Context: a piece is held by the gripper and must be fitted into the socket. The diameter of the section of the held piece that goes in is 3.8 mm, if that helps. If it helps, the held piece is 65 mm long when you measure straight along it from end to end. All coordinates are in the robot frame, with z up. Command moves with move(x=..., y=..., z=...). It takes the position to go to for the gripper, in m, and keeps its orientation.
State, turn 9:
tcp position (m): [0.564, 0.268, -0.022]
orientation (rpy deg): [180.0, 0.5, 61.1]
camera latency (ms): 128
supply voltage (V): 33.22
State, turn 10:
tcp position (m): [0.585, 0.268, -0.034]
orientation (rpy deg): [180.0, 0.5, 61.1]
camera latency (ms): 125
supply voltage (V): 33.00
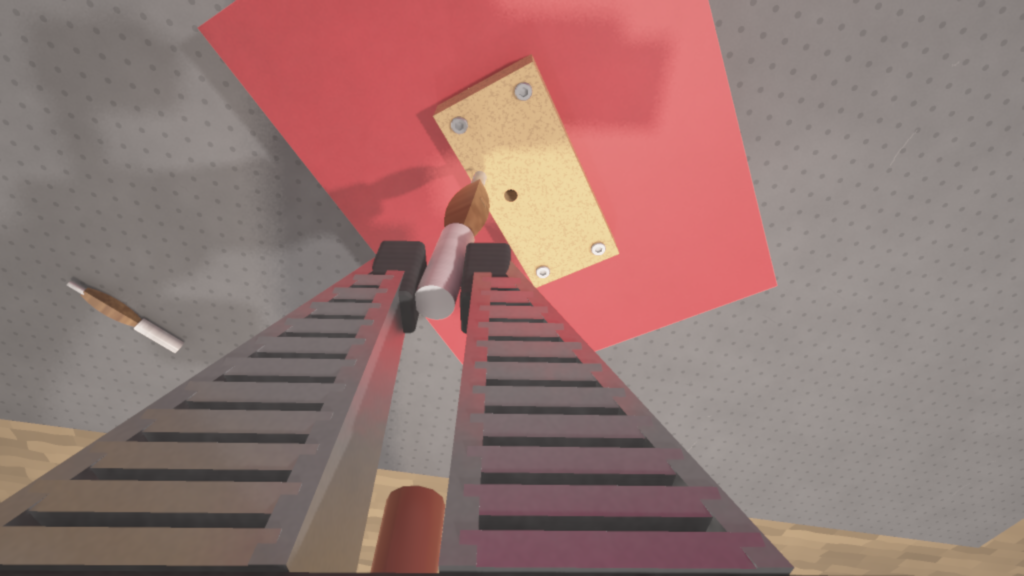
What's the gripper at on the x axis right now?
0.585 m
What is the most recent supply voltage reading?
33.00 V
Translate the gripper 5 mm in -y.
move(x=0.585, y=0.263, z=-0.034)
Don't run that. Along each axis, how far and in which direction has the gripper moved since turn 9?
[0.021, 0.000, -0.012]
